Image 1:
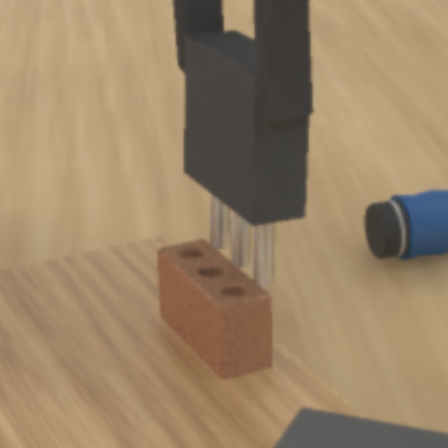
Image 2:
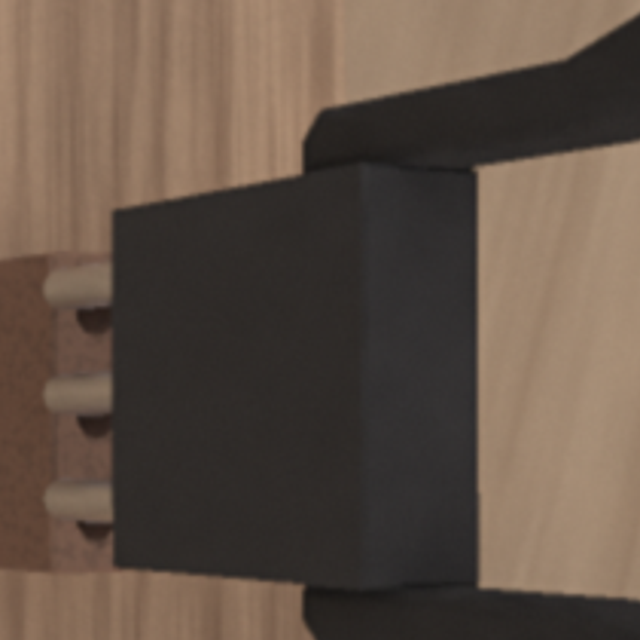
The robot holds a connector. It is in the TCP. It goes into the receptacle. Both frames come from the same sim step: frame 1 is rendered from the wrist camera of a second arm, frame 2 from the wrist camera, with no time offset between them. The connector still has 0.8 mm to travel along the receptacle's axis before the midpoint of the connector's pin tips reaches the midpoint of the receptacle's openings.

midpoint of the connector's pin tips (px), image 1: (240, 263)
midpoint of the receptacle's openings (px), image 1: (212, 270)
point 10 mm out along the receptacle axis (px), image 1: (210, 212)
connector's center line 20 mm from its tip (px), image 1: (243, 144)
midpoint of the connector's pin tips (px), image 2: (61, 394)
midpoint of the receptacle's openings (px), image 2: (100, 412)
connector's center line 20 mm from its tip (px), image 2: (246, 385)
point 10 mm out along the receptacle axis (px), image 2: (192, 410)
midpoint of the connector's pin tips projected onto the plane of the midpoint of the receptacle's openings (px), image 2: (54, 394)
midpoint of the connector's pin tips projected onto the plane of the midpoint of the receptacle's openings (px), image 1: (240, 267)
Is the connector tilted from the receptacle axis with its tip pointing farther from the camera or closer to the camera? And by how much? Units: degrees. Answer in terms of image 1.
1 degree closer
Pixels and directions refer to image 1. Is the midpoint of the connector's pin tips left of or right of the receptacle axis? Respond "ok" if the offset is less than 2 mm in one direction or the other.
right
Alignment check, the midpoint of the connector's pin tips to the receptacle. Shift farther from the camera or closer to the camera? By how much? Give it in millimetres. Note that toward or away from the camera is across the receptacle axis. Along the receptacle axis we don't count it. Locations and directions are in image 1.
1 mm closer
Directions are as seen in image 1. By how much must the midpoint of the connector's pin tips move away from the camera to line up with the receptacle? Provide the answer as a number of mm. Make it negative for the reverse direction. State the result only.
-1
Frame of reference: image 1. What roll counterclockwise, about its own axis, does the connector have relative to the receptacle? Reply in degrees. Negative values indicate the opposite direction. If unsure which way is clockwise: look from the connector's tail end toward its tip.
0
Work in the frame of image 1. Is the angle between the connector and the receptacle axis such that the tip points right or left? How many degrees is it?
2 degrees left
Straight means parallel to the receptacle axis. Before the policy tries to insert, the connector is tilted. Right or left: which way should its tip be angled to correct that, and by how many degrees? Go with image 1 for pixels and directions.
Right, 2 degrees
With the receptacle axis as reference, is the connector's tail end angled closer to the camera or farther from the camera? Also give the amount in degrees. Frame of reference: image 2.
3 degrees closer
